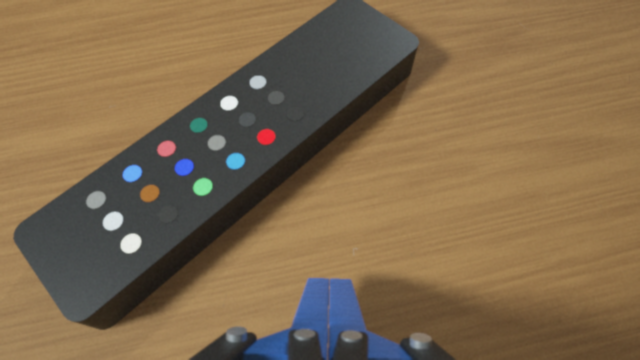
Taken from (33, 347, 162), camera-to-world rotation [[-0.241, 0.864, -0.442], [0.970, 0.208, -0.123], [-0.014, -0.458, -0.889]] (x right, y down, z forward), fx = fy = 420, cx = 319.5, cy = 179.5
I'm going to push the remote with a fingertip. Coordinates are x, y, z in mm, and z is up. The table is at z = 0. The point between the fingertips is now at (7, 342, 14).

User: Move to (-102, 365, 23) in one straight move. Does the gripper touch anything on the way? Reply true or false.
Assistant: false
